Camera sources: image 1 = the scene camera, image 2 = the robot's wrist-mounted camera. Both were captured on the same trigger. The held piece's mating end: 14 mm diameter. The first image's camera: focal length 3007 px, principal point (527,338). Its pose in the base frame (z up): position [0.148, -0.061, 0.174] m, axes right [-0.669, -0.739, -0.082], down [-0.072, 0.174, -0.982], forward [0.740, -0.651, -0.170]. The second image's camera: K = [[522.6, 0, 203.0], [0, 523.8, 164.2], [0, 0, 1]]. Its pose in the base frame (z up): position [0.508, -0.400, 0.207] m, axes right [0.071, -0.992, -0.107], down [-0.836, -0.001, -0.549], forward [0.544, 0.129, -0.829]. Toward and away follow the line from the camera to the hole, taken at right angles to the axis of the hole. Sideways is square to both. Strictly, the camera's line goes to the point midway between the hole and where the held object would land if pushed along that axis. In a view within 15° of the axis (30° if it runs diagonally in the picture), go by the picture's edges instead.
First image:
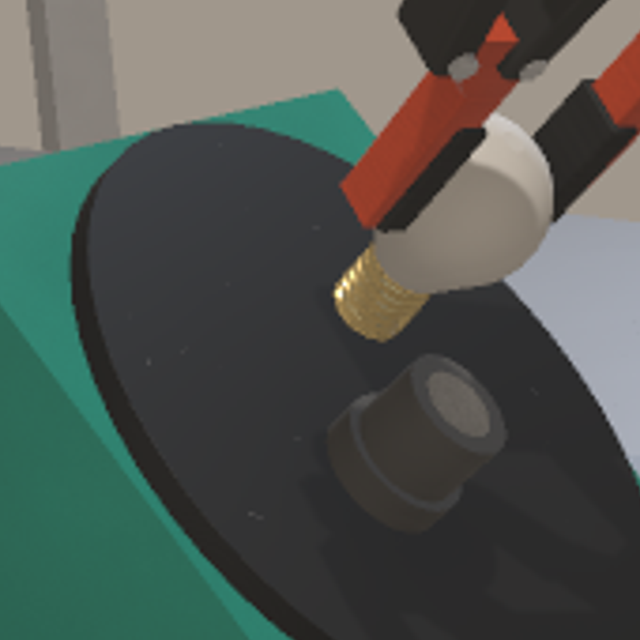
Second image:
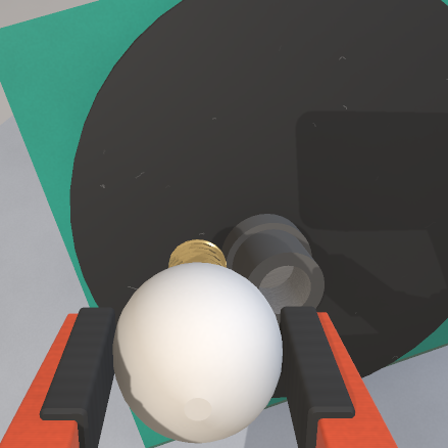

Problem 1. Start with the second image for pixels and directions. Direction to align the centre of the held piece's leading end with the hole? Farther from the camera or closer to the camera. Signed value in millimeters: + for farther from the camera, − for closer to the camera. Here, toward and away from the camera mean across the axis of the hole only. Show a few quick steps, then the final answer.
The second image: leading end at (197,264), hole at (284,290)
The first image: leading end at (365,310), hole at (458,404)
Let g be the gap along the axis, d the offset away from the second image's camera, and s the offset to the right in the second image
s ≈ -17.1 mm
In the second image it looks -15.2 mm out along the axis: 0.57 g + 0.82 d + 0.08 s = -15.2
In the first image it looks -1.0 mm out along the axis: 0.87 g - 0.01 d + 0.5 s = -1.0
Solving: g = 8.4 mm, d = -22.7 mm
Answer: 22.7

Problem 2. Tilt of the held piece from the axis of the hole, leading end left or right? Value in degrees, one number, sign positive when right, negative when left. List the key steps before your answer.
Leading end at (197,264)
30 mm back along its center line: (197,342)
If it were straight, that would be at (222,340)
The difference has a component of 22.3 px left
At about 5.48 px/mm, that's 22.3 / 5.48 = 4.1 mm
Its back end leans asin(4.1 / 30) = 8° that way, so its leading end points right
Answer: 8

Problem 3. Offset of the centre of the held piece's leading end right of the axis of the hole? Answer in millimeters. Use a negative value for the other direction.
-17.1

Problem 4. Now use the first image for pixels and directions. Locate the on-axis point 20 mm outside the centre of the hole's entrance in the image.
(531,338)

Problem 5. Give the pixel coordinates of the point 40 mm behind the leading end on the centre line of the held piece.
(491,167)

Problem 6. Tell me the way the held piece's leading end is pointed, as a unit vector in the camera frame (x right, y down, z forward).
[-0.56, 0.59, 0.58]

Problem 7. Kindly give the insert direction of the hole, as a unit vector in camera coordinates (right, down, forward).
[-0.65, 0.59, 0.47]

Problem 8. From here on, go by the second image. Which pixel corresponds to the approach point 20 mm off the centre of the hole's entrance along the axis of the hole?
(311,334)

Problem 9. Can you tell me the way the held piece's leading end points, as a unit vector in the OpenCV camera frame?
[-0.01, -0.29, 0.96]

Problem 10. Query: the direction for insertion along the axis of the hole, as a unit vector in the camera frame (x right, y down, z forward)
[-0.16, -0.28, 0.95]

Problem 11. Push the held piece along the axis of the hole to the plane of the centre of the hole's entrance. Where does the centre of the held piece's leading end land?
(192,249)

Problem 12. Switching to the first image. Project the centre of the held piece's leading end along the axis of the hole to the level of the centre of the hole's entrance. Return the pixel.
(335,338)

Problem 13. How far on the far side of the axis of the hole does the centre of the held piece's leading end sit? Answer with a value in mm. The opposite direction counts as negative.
-16.1

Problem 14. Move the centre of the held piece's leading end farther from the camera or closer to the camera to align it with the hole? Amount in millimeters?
Farther, 16.1 mm
